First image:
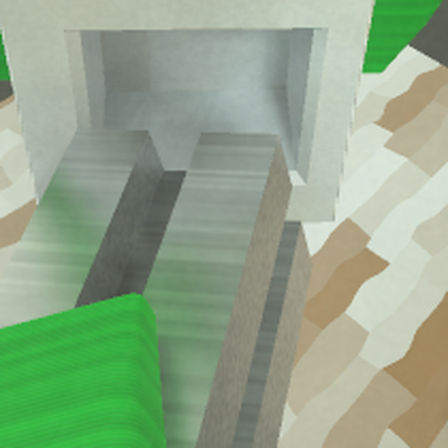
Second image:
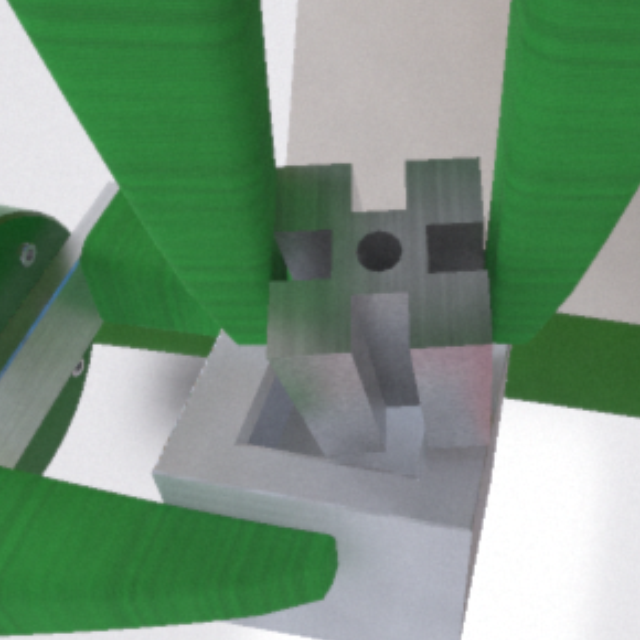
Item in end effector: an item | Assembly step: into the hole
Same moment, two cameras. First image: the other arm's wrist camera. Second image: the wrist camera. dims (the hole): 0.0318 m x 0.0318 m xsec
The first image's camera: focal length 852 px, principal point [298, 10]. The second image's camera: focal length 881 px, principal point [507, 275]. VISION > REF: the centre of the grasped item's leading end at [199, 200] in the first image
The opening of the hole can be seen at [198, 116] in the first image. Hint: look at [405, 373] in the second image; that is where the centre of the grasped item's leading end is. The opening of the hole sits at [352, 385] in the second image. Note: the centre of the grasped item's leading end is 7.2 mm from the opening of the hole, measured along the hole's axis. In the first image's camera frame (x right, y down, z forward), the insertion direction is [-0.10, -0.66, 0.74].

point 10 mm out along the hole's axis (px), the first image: [199, 170]
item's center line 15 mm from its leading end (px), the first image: [170, 288]
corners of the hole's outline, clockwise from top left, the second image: [299, 311], [448, 337], [413, 470], [245, 439]
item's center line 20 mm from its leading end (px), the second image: [397, 332]
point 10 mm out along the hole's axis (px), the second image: [350, 354]
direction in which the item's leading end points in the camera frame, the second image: [-0.03, 0.44, 0.90]
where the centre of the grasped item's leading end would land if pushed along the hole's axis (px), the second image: [406, 394]
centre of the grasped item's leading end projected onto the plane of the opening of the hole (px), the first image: [199, 161]
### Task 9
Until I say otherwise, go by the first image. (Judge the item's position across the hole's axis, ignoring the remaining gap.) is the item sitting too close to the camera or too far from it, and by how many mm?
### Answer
too far from the camera, 10.7 mm
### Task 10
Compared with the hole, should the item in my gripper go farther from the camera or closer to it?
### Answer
It should go closer to the camera.
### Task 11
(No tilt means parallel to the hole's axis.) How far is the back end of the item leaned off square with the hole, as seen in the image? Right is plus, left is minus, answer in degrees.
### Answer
-16°
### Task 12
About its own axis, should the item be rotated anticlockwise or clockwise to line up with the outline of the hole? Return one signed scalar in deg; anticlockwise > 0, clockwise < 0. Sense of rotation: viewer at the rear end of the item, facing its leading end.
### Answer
-14
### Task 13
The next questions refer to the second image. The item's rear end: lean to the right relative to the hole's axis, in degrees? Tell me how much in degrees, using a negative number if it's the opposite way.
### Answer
-5
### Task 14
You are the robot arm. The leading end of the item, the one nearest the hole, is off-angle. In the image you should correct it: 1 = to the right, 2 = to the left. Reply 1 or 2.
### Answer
2
